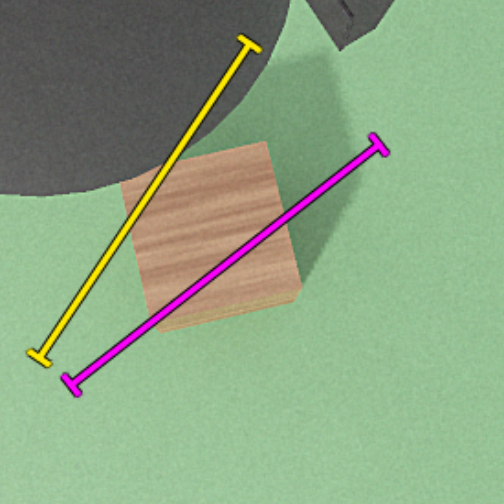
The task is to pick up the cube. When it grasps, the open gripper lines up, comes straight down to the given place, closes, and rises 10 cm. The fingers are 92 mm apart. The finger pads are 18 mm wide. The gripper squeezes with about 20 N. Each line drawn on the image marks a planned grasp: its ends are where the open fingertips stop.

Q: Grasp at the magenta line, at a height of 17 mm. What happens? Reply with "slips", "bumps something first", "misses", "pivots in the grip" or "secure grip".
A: secure grip
